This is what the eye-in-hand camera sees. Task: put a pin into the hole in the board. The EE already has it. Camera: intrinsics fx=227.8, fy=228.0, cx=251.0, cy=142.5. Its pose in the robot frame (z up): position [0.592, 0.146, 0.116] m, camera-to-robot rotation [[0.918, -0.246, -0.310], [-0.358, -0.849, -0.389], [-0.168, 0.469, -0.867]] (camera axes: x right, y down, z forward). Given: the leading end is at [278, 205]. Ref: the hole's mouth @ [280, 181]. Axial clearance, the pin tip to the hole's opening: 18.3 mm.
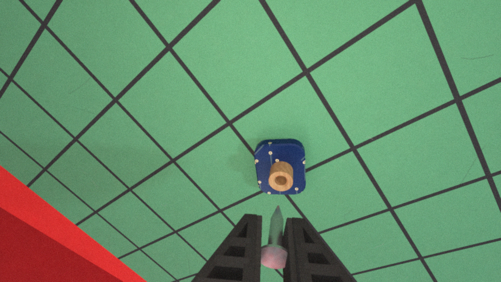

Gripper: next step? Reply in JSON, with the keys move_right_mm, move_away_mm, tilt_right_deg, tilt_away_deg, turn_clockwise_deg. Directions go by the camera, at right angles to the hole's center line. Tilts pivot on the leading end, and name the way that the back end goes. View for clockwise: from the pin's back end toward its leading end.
{"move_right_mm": 0.0, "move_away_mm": 0.0, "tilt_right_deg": 0, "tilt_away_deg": 0, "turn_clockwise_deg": 0}
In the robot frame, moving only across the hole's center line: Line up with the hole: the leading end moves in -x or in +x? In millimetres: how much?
0 mm
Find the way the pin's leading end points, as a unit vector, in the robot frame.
[0.00, 0.00, -1.00]
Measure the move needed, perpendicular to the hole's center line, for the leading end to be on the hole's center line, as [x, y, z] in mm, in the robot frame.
[0.0, 0.0, 0.0]
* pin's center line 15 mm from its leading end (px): [276, 232]
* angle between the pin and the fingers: 10 degrees
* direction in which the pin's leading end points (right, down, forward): [0.16, -0.47, 0.87]
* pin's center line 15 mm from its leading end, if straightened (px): [275, 232]
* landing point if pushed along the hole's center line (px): [280, 181]
